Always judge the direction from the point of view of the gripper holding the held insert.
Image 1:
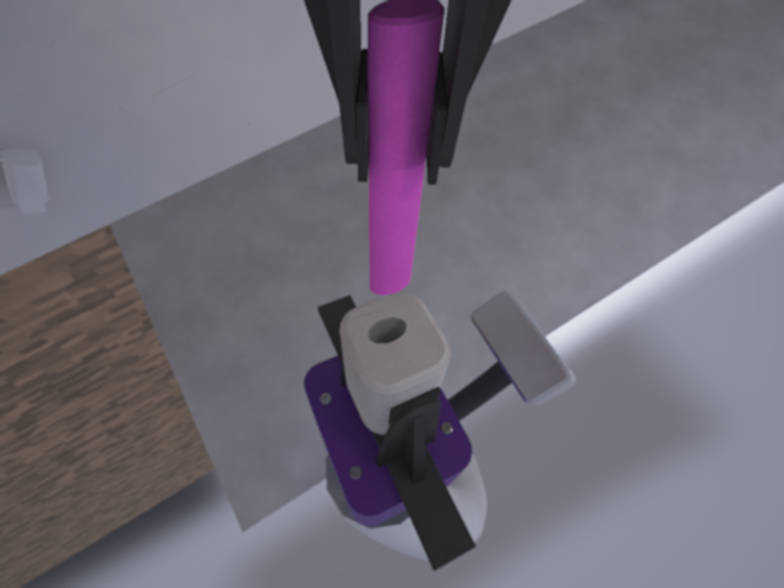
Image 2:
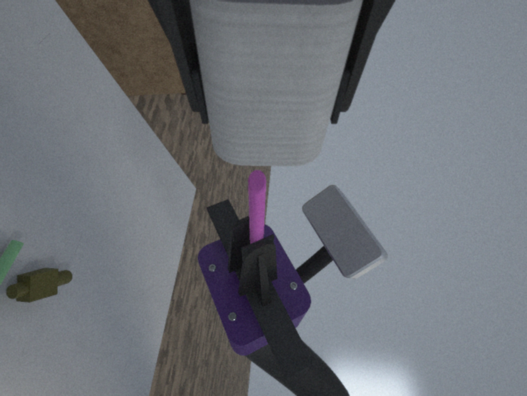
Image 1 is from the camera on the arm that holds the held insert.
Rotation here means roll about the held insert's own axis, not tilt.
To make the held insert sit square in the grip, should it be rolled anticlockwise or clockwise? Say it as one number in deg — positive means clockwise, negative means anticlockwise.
26.6
